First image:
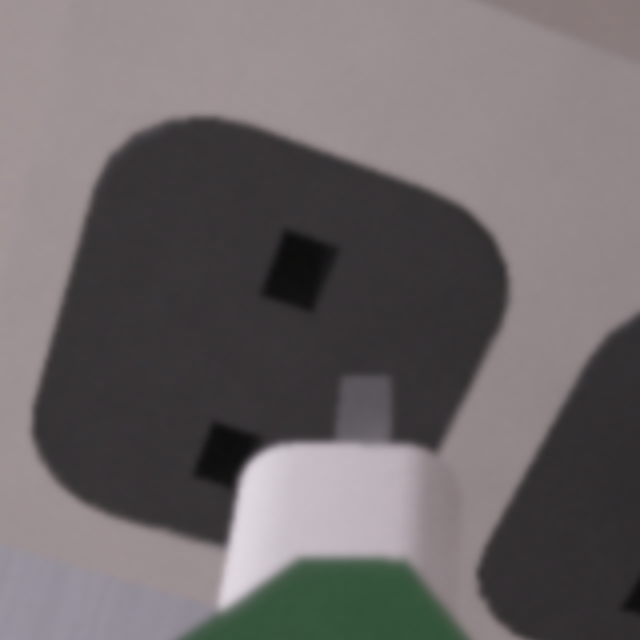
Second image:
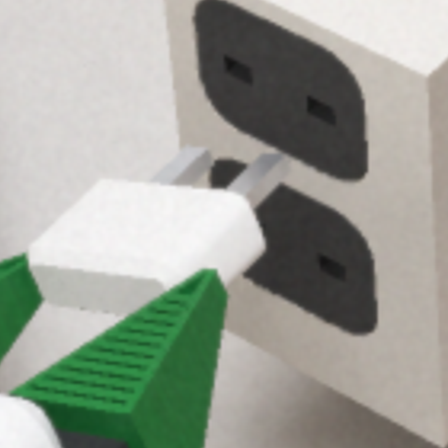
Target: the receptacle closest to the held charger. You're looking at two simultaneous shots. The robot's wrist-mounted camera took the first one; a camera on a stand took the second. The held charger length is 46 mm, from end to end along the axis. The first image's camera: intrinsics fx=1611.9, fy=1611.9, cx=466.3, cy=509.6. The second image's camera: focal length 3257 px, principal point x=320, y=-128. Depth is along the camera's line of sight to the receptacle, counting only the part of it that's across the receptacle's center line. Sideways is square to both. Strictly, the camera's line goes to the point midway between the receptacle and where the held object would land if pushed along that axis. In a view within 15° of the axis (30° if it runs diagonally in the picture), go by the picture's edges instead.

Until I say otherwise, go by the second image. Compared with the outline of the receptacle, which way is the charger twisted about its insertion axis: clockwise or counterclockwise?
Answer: It's twisted counterclockwise.
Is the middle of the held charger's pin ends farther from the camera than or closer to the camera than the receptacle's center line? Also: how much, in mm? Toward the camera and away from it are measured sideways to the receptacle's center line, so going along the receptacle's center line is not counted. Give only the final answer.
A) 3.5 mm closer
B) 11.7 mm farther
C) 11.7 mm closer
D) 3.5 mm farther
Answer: B
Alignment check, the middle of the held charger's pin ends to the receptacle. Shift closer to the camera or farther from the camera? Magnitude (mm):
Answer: closer, 11.7 mm
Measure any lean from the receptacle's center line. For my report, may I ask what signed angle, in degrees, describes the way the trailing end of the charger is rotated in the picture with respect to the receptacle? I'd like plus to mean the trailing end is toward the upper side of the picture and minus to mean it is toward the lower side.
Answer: -2.9°
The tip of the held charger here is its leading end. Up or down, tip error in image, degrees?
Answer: Up 2.9°
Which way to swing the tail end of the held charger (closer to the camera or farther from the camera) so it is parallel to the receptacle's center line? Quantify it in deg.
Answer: farther, 2.1°
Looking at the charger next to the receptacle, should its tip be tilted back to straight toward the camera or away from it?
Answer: Its tip should be tilted back toward the camera.
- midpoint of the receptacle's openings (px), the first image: x=261, y=368
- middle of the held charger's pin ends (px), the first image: x=370, y=508
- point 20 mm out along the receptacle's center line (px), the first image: x=231, y=514
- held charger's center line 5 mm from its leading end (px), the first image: x=368, y=544
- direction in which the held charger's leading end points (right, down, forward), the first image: [0.00, -0.61, 0.79]
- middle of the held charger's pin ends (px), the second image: x=239, y=156
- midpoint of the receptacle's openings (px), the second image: x=279, y=90
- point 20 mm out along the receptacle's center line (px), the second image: x=217, y=144
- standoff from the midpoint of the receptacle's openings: 10.4 mm
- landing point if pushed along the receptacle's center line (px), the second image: x=271, y=129
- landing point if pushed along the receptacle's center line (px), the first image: x=378, y=435
